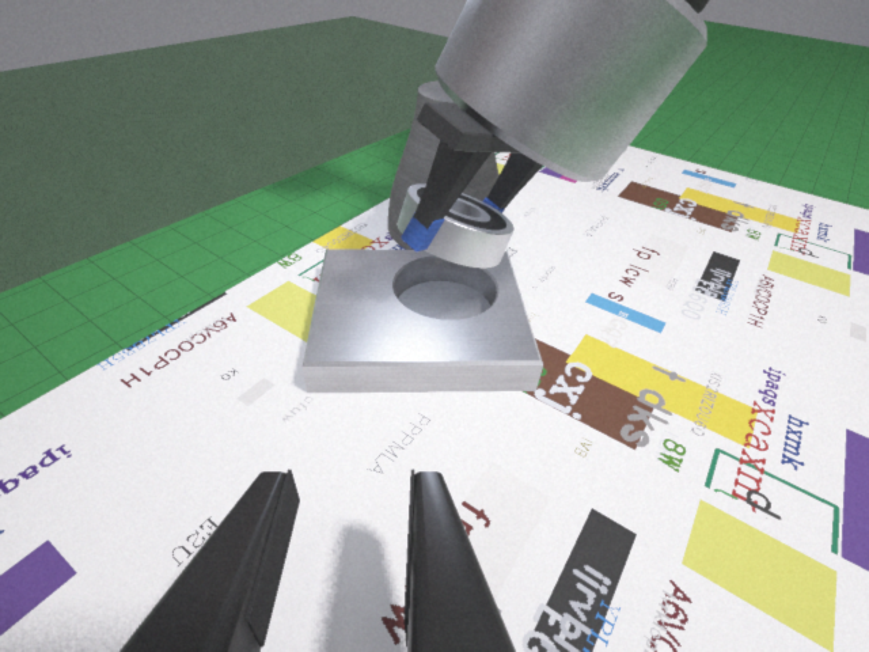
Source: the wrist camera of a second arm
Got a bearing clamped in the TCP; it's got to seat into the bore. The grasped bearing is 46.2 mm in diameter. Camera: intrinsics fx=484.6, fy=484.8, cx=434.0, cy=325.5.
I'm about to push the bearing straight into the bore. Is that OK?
No. Swing the bearing's rear end 16 degrees left and 12 degrees to the near side, pivoting on its lower end. Then guide it straight in.

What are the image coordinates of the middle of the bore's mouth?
(445, 285)

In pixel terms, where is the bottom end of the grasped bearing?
(449, 240)

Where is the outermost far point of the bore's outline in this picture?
(448, 256)

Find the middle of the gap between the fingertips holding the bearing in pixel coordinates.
(449, 235)

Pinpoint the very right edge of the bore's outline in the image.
(496, 289)

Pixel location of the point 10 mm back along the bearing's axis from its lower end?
(458, 218)

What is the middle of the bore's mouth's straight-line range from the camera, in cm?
22.1 cm

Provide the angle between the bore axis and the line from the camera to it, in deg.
53

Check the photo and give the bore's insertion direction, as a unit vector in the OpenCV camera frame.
[-0.05, 0.75, 0.66]

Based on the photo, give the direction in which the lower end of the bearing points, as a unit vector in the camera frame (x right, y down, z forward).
[-0.33, 0.81, 0.48]

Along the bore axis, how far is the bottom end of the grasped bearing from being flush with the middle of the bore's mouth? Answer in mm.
23.6 mm

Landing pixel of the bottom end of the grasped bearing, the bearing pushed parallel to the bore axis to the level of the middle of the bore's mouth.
(445, 285)
